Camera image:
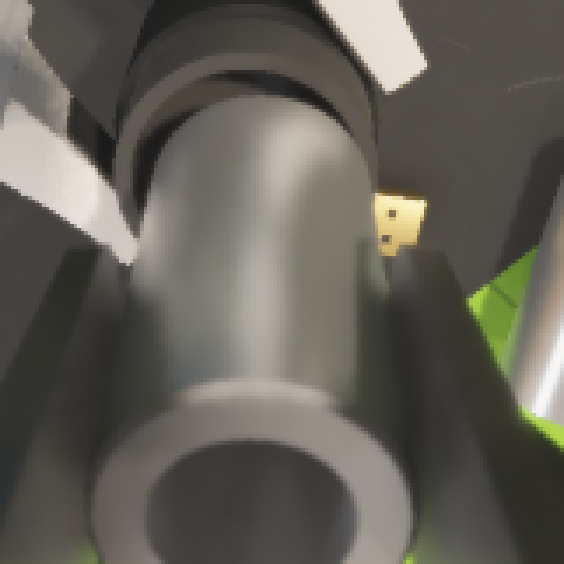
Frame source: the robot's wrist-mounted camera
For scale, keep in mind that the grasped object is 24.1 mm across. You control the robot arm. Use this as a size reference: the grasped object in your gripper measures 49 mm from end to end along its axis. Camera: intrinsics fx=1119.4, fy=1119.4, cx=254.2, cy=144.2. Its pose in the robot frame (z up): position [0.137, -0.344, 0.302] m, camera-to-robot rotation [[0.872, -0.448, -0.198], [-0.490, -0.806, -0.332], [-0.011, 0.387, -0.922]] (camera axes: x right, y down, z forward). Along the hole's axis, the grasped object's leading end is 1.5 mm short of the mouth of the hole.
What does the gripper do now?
Swing the grasped object's tail end 4° toward the viewer, pivoting on its tip. Shift the grasped object 1.6 mm to the left and 1.4 mm toward the viewer. Then slide it straight in.
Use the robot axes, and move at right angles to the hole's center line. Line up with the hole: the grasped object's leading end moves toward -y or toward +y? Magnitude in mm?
+y, 2.0 mm
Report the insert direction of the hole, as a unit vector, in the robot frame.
[-0.02, 0.00, -1.00]
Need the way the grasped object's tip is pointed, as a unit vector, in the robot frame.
[0.04, 0.04, -1.00]
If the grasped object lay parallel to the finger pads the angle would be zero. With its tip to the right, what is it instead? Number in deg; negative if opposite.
1
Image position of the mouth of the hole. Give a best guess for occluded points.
(246, 178)
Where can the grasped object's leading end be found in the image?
(261, 196)
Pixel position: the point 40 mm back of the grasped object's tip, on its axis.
(253, 442)
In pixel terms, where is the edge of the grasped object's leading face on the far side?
(261, 288)
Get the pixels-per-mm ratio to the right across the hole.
9.0
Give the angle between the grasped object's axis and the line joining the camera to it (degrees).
29°
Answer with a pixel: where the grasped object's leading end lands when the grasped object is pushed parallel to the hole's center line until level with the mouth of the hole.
(261, 190)
